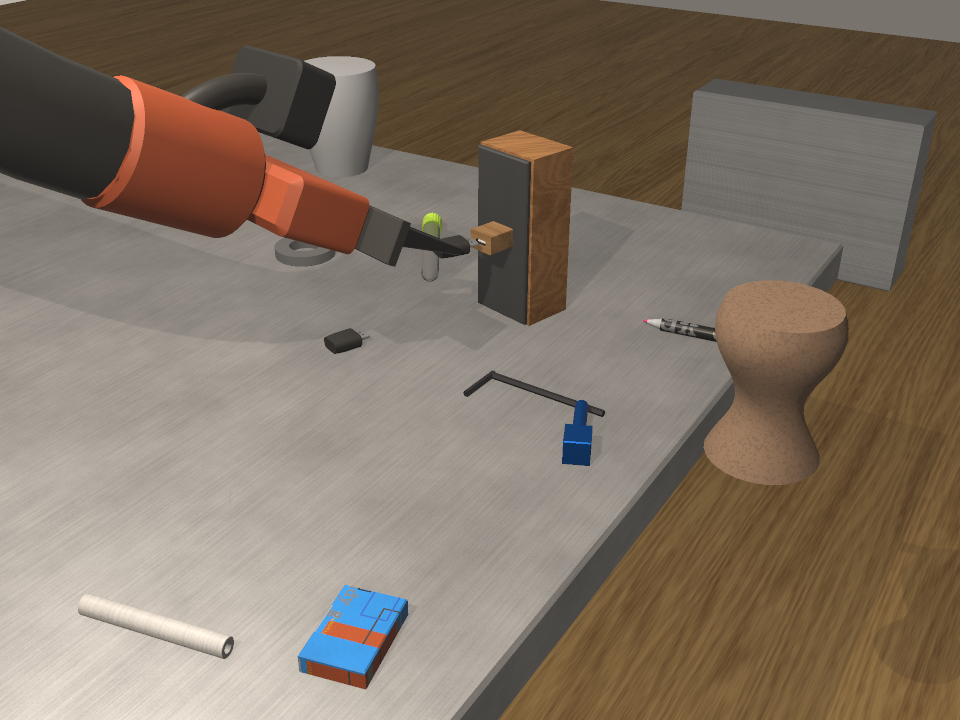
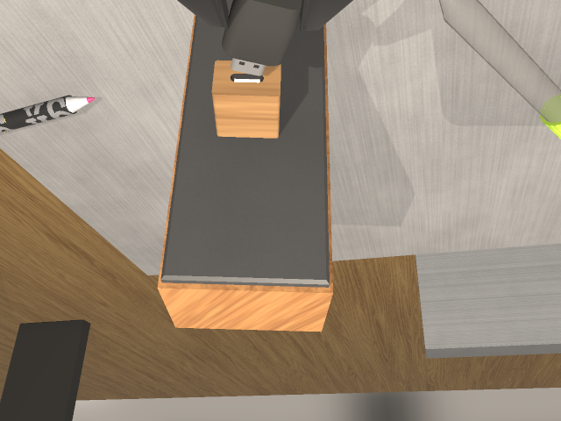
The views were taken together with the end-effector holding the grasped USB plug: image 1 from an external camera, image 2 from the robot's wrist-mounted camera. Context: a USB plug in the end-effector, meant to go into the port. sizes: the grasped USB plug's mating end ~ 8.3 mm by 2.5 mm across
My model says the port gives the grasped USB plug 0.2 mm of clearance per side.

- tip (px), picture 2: (246, 70)
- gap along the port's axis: 4.5 mm
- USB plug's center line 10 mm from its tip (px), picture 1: (459, 245)
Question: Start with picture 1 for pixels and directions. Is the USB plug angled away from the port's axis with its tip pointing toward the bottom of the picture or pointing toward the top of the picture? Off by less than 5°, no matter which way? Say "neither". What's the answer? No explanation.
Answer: down
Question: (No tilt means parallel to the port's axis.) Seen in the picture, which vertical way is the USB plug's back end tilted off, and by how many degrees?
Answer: Up, 7°
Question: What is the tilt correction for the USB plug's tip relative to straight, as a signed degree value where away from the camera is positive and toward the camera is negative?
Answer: +13°
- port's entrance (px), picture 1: (480, 242)
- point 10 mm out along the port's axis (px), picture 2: (245, 49)
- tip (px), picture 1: (475, 241)
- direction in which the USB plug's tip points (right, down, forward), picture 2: [-0.28, 0.46, 0.84]
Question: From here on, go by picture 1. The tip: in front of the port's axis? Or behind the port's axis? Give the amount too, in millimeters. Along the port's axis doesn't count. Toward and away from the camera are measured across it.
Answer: in front, 0.7 mm
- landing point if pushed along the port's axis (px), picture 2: (246, 82)
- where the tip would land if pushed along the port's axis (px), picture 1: (480, 239)
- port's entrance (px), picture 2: (247, 78)
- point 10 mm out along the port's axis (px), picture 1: (468, 246)
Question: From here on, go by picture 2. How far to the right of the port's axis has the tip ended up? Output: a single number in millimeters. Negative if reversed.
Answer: -0.1
